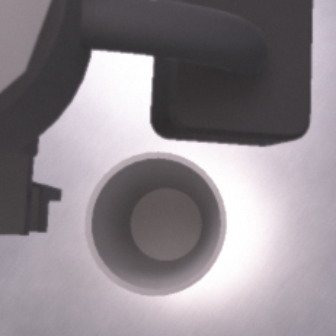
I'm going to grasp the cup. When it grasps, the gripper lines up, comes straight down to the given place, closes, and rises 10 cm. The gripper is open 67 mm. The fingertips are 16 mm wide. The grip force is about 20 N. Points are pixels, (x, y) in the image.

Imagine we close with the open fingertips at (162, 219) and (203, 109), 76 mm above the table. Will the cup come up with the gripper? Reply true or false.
true
